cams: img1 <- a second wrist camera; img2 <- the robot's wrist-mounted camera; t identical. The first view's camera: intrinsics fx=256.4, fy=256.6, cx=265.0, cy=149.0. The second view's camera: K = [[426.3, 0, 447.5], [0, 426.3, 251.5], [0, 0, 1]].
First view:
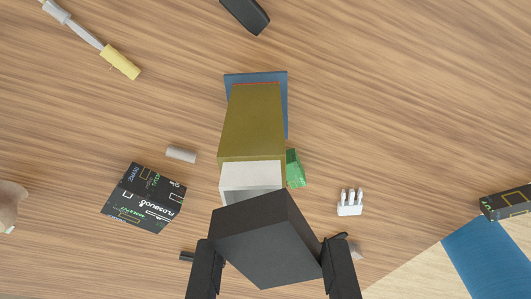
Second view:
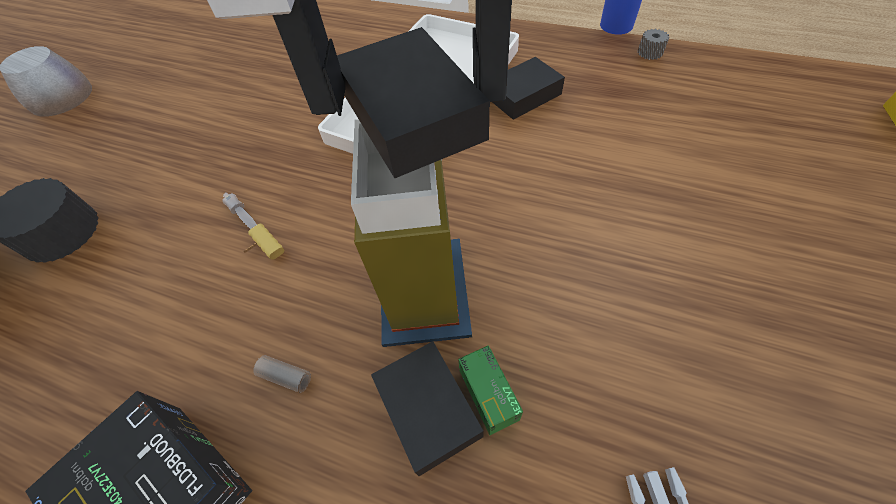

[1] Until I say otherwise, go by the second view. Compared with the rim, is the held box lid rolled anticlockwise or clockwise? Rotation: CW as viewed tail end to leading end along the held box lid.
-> Anticlockwise
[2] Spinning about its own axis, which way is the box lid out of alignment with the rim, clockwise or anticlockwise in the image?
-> It's out anticlockwise.
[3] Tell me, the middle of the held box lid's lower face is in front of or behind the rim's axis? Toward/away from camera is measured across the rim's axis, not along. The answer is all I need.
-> Behind
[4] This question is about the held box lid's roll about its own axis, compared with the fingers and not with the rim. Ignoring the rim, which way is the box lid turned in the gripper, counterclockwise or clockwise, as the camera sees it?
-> It's turned counterclockwise in the gripper.
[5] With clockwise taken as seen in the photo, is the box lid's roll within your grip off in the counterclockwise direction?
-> Yes
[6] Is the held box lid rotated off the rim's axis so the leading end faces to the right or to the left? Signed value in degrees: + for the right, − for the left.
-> 0.0
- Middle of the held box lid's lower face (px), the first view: x=271, y=228
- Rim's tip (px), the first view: x=254, y=214
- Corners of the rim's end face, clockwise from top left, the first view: x=218, y=187, x=281, y=184, x=283, y=237, x=231, y=238
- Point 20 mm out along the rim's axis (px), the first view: x=252, y=251
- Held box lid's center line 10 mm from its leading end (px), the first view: x=271, y=249
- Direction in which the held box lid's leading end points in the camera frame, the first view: [0.00, -0.64, 0.77]
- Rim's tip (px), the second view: x=392, y=154
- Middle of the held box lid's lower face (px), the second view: x=412, y=117
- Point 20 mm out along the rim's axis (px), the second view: x=382, y=108
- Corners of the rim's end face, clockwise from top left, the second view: x=354, y=119, x=428, y=111, x=437, y=195, x=350, y=204
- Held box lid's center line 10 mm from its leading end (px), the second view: x=408, y=91
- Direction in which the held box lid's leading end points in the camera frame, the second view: [0.06, 0.55, 0.83]
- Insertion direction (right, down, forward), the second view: [0.06, 0.55, 0.83]
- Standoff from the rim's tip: 11.6 mm
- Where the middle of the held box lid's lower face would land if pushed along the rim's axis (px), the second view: x=416, y=142
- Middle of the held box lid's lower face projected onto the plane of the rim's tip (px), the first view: x=271, y=208
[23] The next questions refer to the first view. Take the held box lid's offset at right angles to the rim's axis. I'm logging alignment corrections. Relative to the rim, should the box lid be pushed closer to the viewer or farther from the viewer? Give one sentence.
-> It should be pushed farther from the viewer.
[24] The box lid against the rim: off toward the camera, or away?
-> toward the camera
